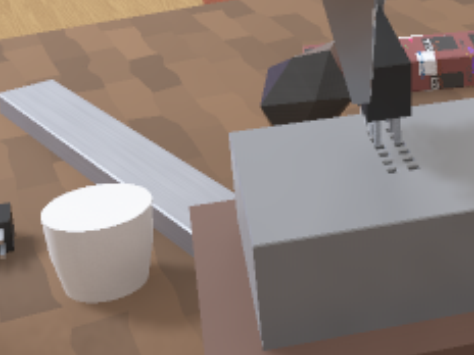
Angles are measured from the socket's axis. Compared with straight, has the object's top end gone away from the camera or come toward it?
Toward

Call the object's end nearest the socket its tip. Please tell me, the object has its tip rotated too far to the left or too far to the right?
Too far to the left.

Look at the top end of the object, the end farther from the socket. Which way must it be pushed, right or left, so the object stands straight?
Left

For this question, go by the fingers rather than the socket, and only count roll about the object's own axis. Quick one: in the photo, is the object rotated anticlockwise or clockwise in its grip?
It's rotated anticlockwise in its grip.

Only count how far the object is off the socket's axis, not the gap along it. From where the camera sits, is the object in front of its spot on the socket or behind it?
behind

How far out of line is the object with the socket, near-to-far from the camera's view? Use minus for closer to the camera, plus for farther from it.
+8.2 mm

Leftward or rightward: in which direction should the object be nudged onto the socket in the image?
Rightward

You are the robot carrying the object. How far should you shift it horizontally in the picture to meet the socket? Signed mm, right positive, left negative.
+3.6 mm
